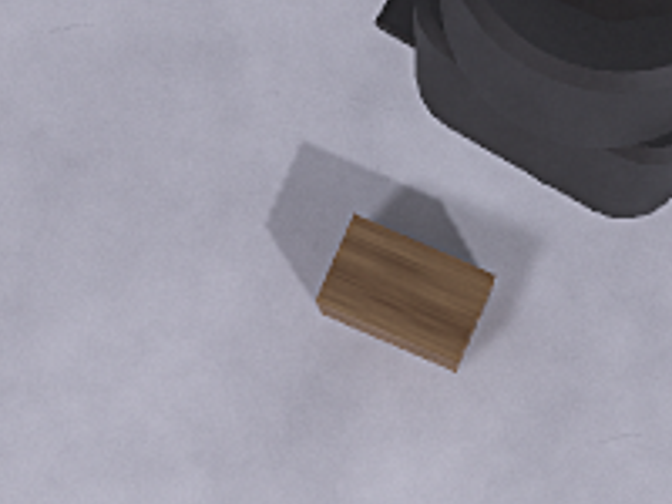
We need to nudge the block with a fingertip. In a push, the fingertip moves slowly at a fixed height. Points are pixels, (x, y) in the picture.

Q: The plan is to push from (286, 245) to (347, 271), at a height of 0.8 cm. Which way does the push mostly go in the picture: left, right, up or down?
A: right

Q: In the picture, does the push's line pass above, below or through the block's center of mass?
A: Through it

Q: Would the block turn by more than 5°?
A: No.
